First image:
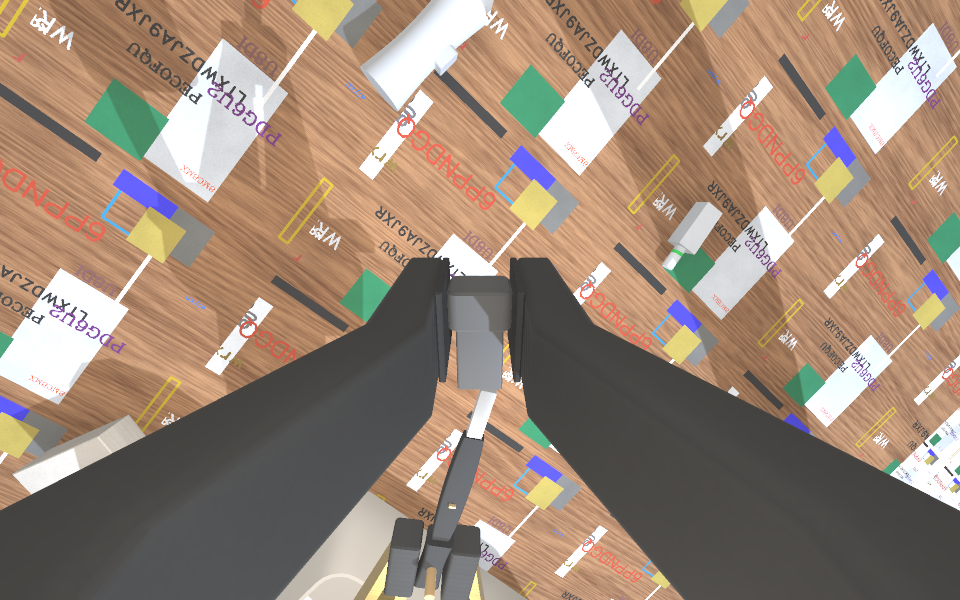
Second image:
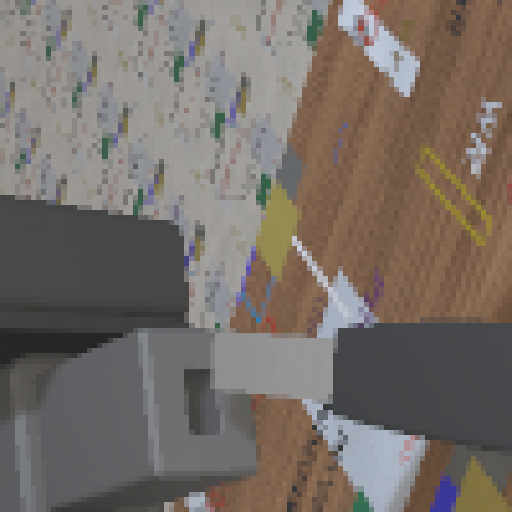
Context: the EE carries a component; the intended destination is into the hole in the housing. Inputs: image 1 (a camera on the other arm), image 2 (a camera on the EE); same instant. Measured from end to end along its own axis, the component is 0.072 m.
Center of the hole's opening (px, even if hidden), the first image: (479, 379)
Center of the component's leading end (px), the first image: (488, 389)
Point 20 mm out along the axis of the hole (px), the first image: (479, 445)
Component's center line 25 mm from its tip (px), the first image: (463, 466)
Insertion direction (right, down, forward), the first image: [0.00, -0.92, -0.39]
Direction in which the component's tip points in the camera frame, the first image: [0.26, -0.89, -0.38]
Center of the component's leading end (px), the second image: (224, 360)
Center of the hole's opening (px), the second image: (203, 401)
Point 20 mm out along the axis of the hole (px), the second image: (380, 336)
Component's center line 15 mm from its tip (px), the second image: (358, 372)
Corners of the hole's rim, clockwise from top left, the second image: (184, 368), (215, 369), (222, 433), (191, 433)
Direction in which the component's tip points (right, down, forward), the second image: [-0.70, -0.09, 0.71]
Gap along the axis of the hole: 2.9 mm
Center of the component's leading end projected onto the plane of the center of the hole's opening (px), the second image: (201, 369)
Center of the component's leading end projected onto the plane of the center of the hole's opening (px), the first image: (489, 379)
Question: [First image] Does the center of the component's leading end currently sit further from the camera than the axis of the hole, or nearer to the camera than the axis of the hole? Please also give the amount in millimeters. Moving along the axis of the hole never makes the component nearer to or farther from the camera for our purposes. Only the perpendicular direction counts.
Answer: Further, 0.1 mm
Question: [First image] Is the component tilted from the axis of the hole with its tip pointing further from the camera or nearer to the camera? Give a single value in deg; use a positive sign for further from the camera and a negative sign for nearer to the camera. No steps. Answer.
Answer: 0
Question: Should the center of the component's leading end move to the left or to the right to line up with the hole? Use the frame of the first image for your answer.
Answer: Left
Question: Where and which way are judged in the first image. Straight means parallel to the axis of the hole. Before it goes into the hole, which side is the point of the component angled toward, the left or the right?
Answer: It's angled toward the right.
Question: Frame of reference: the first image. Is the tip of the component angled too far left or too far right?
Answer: Too far right
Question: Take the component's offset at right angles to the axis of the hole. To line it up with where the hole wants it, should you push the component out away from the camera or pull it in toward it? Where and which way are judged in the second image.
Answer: Pull in
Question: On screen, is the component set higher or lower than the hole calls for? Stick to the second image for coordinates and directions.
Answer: higher
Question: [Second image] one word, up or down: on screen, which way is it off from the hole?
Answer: up
